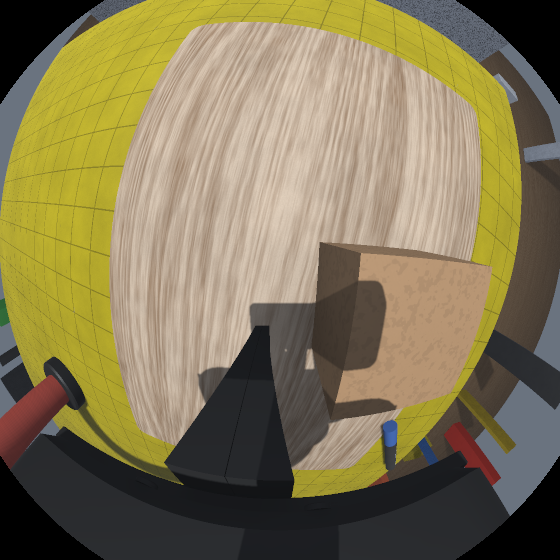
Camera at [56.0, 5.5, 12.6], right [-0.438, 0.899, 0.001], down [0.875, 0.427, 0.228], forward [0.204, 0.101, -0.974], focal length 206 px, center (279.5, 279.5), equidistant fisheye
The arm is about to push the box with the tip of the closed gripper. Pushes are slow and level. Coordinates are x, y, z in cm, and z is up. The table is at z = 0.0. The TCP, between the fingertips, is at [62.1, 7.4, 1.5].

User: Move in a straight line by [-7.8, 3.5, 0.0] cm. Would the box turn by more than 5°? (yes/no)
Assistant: yes
